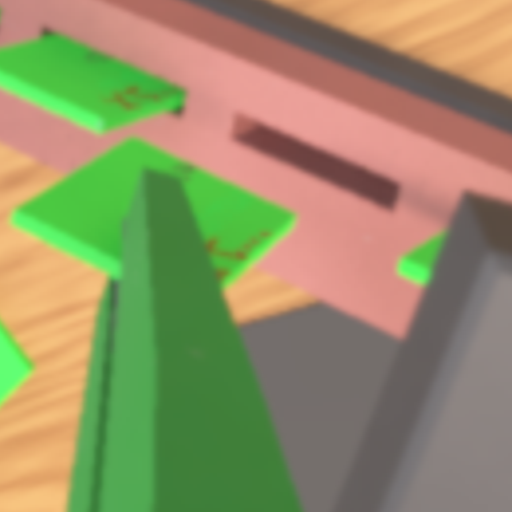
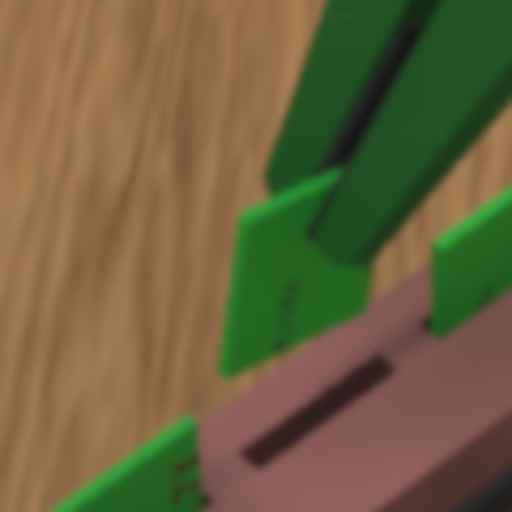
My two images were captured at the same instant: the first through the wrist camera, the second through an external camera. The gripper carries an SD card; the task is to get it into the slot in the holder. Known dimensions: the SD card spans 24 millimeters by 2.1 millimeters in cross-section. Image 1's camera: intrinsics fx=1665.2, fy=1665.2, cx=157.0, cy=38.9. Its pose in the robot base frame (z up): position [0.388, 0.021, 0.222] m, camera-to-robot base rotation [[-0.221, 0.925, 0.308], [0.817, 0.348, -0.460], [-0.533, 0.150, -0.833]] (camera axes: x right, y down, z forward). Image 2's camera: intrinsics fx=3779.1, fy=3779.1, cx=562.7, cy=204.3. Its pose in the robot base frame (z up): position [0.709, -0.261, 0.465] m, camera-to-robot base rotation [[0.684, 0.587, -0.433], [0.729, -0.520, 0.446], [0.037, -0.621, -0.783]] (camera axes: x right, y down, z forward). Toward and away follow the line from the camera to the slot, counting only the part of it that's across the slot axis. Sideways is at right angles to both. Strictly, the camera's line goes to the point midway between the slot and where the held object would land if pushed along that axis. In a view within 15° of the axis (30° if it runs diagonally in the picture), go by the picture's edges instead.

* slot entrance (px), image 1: (311, 160)
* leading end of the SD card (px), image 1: (211, 180)
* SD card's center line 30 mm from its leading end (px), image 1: (109, 257)
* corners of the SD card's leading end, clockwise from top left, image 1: (133, 134), (298, 213), (293, 227), (128, 148)
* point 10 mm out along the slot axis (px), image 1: (277, 176)
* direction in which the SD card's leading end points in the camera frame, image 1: [0.41, -0.21, 0.89]
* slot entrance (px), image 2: (318, 410)
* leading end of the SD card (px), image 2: (292, 342)
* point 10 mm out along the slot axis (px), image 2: (317, 369)
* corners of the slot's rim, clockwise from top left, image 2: (238, 451), (377, 352), (397, 369), (258, 470)
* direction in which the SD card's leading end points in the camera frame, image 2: [-0.15, 0.68, 0.71]
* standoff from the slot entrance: 20.1 mm
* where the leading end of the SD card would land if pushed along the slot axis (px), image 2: (295, 426)
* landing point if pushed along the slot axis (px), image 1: (285, 148)
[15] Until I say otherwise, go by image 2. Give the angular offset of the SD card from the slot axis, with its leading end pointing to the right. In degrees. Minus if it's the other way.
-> -7
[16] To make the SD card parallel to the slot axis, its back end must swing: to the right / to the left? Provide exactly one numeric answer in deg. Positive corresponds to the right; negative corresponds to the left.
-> -7
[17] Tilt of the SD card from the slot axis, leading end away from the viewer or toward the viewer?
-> toward
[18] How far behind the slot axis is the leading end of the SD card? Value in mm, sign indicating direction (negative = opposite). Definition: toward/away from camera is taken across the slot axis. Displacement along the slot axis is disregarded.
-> -2.6
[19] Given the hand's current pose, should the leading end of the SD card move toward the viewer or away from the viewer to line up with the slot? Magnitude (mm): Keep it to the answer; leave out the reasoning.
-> away, 2.6 mm
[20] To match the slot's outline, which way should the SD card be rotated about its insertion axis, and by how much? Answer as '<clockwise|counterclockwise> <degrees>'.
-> counterclockwise 5
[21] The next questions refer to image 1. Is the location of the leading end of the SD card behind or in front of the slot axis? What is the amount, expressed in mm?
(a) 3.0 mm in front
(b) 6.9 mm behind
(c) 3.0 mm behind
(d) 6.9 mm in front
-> c
